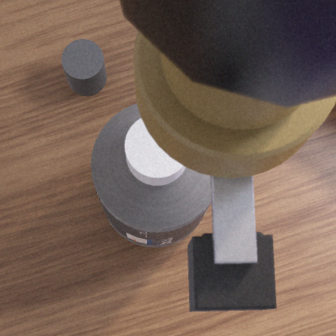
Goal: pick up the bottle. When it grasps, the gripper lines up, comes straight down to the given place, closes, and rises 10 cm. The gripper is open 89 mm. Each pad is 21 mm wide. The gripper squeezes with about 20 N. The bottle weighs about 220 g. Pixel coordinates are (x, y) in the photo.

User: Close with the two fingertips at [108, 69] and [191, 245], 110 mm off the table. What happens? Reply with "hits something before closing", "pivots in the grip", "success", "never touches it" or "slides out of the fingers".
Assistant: success
